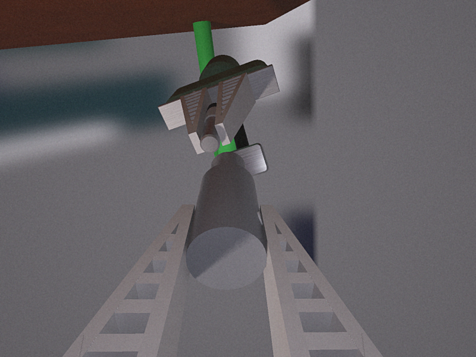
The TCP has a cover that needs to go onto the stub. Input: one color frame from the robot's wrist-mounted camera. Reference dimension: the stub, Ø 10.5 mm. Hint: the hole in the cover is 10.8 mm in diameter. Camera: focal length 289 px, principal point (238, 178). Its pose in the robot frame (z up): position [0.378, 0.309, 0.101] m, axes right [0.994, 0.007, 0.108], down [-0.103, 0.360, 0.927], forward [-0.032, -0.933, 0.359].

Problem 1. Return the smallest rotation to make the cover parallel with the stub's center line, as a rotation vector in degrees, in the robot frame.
[2, 0, 0]
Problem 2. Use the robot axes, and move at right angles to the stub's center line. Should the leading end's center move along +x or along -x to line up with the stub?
-x
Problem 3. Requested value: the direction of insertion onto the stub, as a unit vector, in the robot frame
[0.00, -0.99, -0.12]
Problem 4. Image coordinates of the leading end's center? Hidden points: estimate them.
(228, 167)
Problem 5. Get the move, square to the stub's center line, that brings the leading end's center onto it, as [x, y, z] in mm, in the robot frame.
[-8.6, 1.1, -8.9]
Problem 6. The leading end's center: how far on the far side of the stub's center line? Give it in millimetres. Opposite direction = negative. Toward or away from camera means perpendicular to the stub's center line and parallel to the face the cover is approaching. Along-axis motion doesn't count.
7
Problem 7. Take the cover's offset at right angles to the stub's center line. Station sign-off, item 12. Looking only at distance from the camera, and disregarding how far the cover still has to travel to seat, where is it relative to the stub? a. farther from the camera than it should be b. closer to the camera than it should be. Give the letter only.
a
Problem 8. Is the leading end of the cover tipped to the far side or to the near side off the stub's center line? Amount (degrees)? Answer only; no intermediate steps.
2° to the far side
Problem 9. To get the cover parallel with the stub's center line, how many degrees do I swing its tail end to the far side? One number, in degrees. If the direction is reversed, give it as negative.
2
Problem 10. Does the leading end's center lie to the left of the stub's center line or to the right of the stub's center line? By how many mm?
10 mm right
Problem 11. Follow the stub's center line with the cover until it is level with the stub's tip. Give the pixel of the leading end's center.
(228, 158)
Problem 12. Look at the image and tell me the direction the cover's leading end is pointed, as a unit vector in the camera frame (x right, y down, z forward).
[-0.02, -0.44, 0.90]
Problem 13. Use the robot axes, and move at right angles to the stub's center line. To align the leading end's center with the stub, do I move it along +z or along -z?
-z
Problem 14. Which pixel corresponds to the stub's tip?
(209, 144)
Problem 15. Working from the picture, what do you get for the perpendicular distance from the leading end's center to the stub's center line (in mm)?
12
